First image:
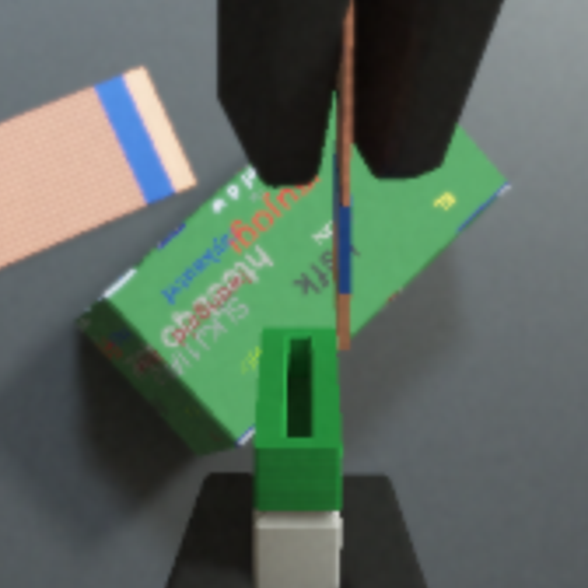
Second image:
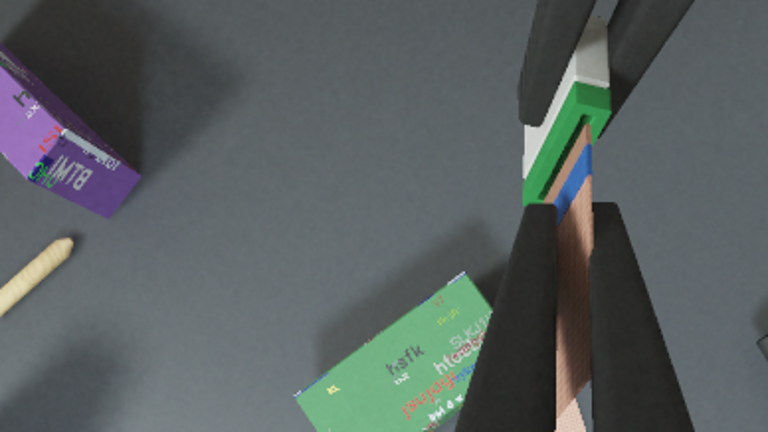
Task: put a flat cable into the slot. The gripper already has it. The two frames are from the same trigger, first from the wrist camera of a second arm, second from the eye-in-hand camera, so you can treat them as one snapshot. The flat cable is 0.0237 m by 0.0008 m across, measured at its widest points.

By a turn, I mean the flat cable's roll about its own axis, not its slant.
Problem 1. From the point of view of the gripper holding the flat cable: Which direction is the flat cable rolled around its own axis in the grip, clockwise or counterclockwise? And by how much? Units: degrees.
19.8° clockwise
